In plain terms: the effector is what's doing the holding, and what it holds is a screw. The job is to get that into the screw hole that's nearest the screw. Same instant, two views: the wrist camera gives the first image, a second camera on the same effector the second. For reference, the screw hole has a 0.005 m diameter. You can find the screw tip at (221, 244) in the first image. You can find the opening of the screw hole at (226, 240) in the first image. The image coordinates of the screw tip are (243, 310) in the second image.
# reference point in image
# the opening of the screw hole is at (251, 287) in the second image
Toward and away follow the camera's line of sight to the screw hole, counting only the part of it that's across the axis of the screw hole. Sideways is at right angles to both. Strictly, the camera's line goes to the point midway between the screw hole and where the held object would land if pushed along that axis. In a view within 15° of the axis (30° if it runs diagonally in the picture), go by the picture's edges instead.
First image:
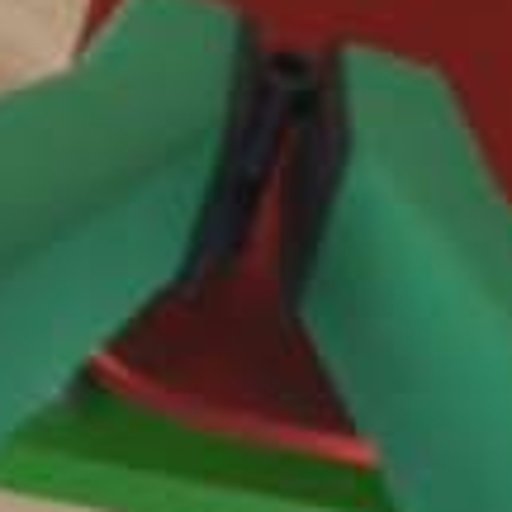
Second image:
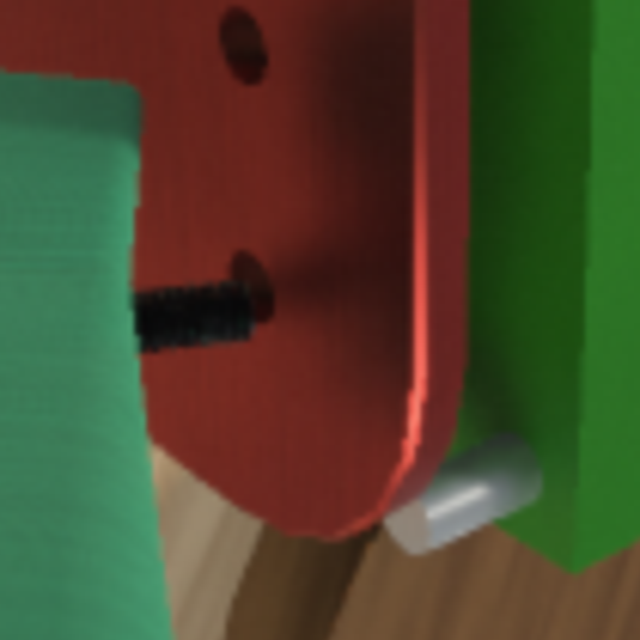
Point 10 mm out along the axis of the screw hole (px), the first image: (237, 174)
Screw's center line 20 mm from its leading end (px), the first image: (283, 79)
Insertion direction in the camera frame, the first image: [-0.12, 0.71, 0.69]
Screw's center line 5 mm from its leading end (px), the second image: (168, 318)
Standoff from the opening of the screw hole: 1.8 mm
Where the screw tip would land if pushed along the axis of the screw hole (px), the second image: (267, 301)
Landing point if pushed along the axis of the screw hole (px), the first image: (219, 255)

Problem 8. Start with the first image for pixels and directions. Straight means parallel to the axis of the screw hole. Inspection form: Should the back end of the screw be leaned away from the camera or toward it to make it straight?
The back end should be leaned 10° toward the camera.

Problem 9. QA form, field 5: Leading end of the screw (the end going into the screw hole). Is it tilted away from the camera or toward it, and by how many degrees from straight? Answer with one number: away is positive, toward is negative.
-10°

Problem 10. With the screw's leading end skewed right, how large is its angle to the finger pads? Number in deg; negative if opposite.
0

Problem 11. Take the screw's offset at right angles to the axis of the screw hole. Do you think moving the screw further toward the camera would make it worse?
Yes

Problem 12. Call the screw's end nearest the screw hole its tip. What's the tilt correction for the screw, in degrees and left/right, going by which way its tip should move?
8° right

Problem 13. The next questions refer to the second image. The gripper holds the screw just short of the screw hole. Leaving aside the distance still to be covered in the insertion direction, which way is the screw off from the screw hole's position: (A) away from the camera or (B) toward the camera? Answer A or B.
B

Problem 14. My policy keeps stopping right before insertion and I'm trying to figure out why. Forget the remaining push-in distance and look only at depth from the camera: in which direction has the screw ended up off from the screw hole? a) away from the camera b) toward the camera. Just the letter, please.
b
